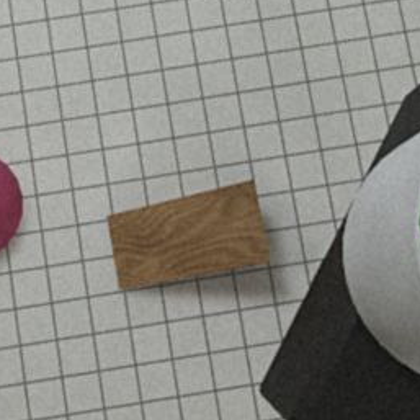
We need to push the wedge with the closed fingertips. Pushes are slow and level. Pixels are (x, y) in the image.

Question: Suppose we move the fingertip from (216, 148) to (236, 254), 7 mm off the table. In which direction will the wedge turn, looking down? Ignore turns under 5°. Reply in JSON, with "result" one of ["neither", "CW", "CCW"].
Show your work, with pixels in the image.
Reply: In the image, it goes mostly down.
The center of mass is at (203, 234).
The push's line passes right of the center of mass.
Pushing down, right of the center of mass, turns it clockwise.
Answer: {"result": "CW"}
